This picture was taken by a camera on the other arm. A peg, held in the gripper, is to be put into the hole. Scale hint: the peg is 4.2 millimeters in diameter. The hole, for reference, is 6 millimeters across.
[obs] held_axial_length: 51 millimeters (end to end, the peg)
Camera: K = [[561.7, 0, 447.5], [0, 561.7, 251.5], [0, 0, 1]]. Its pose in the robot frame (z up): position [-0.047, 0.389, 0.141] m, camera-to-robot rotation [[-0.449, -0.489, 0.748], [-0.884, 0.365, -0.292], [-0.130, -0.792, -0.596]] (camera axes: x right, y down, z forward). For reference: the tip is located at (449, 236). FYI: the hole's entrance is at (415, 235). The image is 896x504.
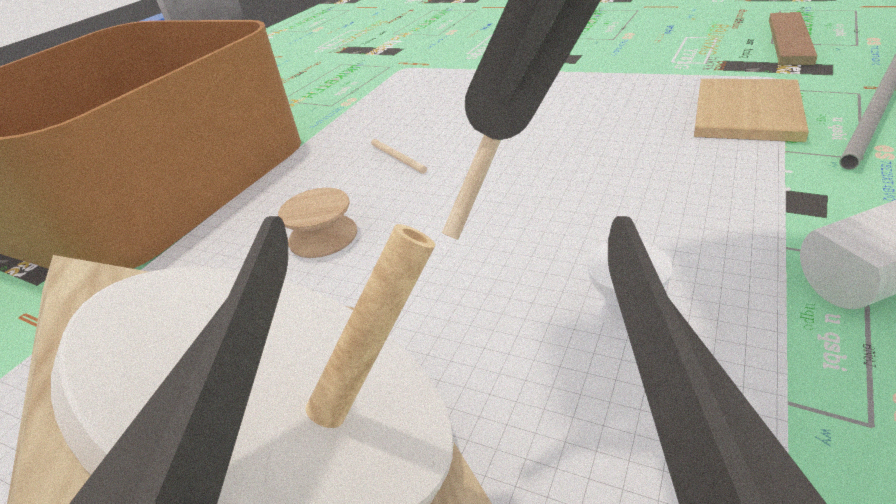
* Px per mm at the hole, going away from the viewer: 1.3
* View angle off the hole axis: 74°
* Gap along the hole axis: 0.8 mm
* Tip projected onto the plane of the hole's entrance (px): (448, 239)
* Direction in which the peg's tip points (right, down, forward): [-0.39, 0.92, -0.02]
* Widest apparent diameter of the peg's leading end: 18 px
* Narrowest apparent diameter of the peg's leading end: 1 px
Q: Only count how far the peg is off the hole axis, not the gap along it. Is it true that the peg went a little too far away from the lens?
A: Yes
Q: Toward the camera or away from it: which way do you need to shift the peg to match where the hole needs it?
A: Toward
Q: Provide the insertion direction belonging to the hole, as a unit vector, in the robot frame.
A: [0.00, 0.63, -0.78]
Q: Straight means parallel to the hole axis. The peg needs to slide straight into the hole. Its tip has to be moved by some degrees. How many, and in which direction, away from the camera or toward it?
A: 18 degrees, away from the camera.
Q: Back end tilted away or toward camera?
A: away
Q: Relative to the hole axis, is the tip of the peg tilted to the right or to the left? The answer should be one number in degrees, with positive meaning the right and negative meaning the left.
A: 4
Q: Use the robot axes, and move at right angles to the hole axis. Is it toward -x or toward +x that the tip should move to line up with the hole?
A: -x
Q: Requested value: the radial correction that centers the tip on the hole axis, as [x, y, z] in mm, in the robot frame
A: [-3.6, 8.8, 7.0]
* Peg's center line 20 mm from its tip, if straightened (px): (490, 159)
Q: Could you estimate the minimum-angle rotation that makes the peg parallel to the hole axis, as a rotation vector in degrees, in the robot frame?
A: [-7, -13, -10]
